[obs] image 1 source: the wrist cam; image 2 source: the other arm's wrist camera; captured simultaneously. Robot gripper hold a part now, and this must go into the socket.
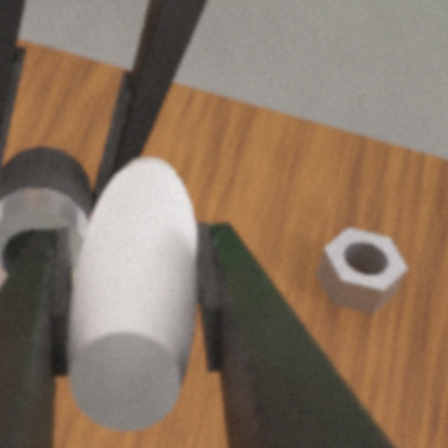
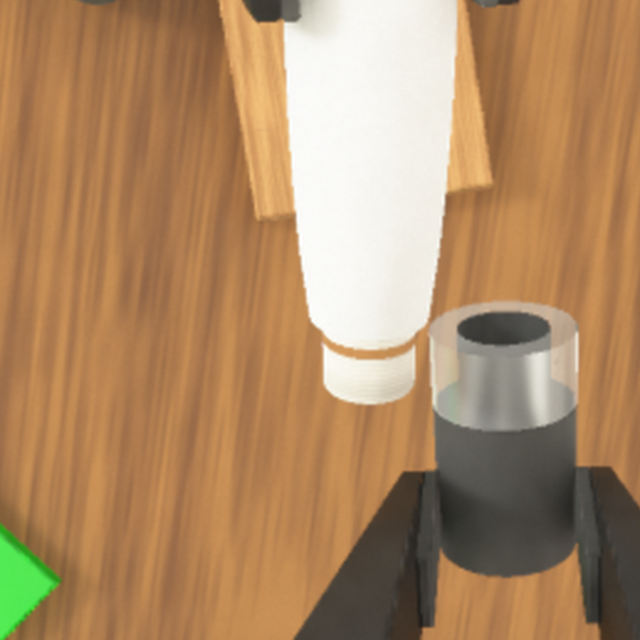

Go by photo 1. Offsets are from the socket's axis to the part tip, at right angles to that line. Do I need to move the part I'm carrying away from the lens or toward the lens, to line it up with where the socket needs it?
I need to move it away from the lens.

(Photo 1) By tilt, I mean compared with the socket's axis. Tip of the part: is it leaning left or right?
Right.

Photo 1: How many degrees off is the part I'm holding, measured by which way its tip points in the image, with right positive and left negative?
4°

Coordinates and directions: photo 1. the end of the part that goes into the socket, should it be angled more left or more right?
left

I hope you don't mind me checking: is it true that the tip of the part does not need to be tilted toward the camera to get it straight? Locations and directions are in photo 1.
No

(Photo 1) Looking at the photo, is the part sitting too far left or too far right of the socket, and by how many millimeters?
Too far right, 14.4 mm
